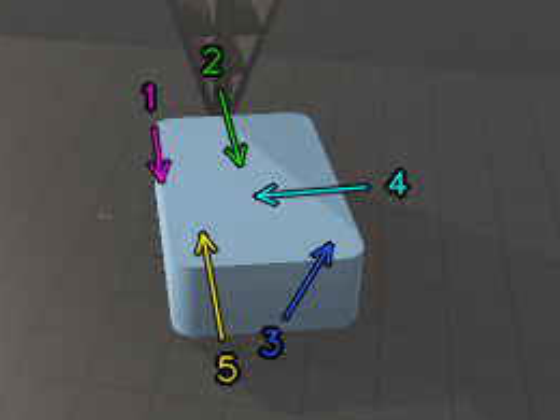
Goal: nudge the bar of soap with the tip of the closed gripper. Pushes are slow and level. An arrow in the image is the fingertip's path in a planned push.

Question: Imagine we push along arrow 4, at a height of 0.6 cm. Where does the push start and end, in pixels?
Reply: From (366, 187) to (257, 196)

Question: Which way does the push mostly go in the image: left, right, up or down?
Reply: left

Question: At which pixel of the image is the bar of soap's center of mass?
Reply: (247, 213)

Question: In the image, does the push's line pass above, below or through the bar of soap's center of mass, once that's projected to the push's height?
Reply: Above it

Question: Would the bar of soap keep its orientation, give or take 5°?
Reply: No.
